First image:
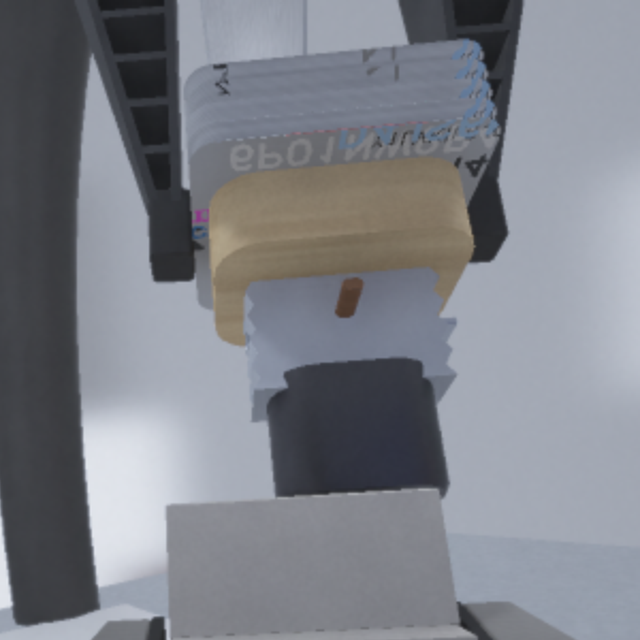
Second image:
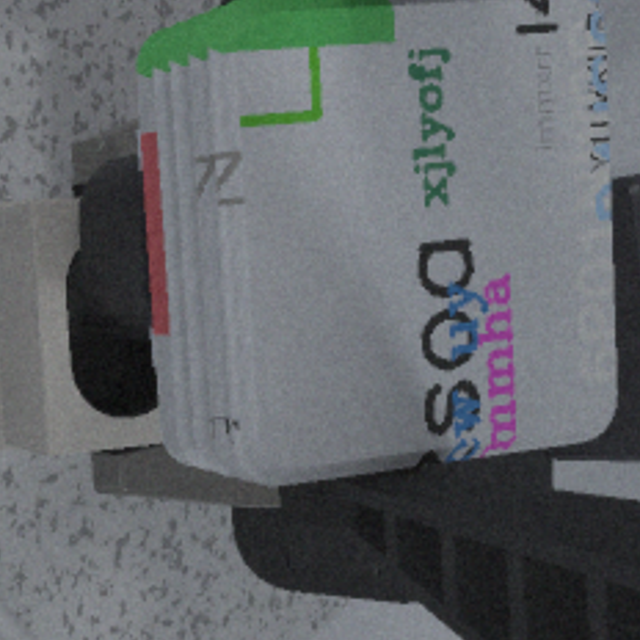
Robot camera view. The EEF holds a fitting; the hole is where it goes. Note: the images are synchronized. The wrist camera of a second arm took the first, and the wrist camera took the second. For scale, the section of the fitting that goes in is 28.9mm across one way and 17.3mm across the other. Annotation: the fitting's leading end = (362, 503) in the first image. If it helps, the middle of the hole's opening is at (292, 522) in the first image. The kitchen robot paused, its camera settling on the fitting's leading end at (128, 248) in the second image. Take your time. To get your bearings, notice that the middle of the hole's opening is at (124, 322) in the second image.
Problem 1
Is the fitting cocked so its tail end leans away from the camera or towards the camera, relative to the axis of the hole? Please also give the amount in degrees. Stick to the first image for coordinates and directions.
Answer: 1° towards
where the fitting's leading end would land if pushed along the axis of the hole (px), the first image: (363, 517)
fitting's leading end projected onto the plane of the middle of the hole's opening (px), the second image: (121, 249)
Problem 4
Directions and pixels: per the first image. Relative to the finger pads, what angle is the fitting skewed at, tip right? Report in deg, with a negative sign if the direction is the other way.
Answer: 1
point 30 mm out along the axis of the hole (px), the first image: (278, 364)
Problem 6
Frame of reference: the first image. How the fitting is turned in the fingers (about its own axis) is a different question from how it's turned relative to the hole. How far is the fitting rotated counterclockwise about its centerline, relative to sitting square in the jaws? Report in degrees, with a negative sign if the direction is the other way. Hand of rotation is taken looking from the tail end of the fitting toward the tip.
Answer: 0
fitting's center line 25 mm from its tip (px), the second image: (208, 243)
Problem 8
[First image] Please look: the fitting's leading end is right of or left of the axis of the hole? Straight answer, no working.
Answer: right
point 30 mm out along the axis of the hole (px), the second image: (217, 325)
